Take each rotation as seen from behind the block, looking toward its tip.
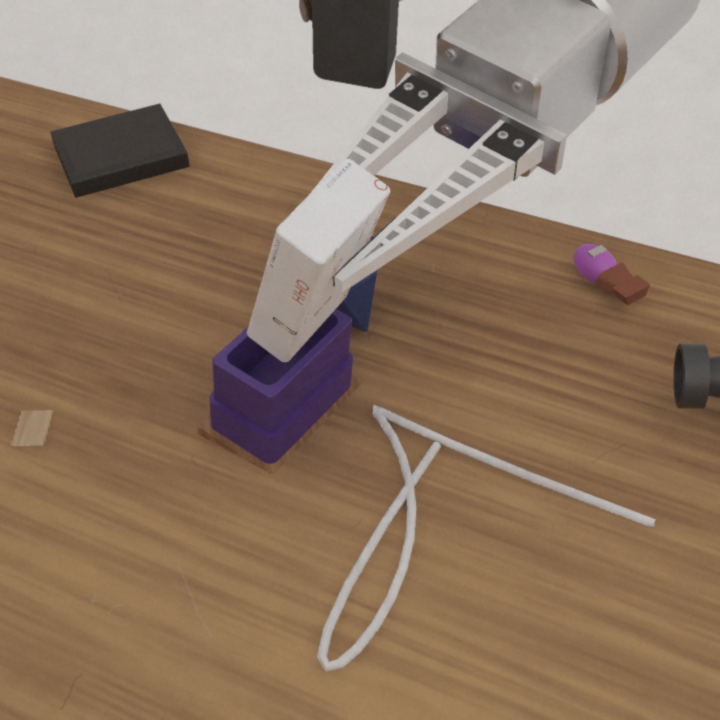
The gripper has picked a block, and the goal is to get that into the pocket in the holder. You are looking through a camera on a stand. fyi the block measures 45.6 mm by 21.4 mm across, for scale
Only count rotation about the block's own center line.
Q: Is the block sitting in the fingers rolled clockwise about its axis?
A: no
